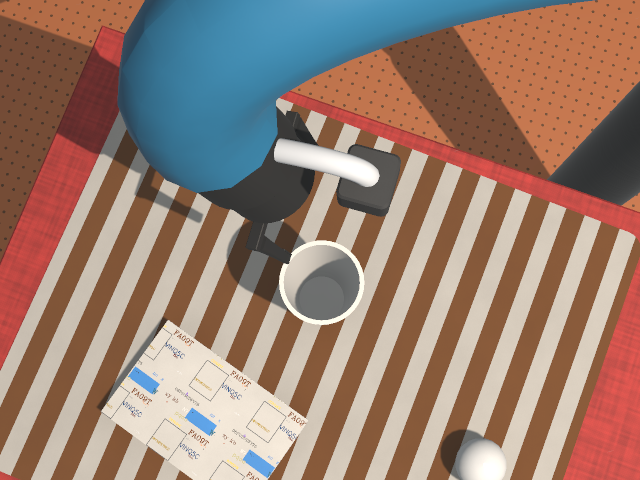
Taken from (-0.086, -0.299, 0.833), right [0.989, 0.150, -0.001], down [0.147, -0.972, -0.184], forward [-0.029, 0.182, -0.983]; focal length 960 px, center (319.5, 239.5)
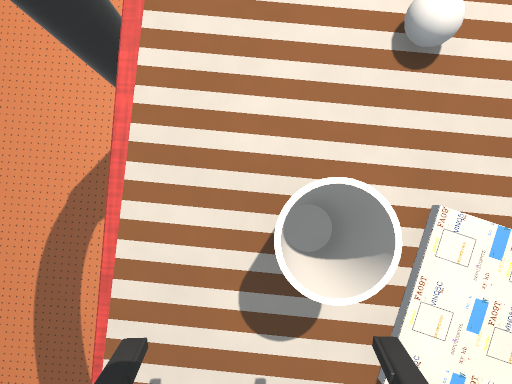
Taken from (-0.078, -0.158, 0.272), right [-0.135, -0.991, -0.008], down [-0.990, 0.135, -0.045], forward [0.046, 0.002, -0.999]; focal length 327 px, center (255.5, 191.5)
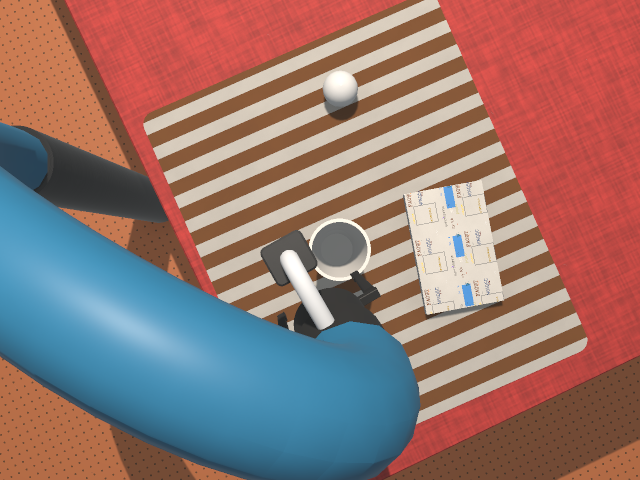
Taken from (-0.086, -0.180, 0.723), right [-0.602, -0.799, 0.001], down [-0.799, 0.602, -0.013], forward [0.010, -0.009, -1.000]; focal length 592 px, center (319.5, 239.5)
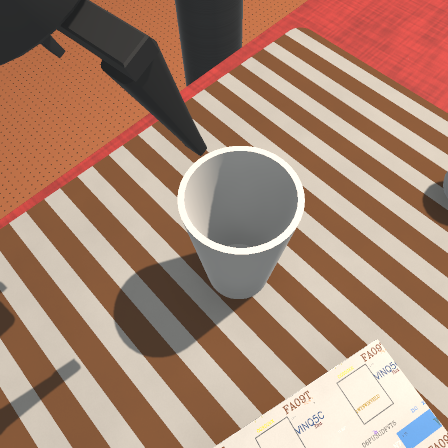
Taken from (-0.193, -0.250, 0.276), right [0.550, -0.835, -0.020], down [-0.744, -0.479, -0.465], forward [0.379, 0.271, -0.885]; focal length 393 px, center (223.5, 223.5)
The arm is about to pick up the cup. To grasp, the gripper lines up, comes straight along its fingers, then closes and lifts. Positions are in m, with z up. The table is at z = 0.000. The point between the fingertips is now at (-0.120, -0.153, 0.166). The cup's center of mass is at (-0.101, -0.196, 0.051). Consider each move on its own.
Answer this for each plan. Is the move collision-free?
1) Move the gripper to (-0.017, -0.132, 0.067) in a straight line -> Yes
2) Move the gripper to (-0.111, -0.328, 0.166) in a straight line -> Yes
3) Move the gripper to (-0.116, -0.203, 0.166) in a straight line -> Yes
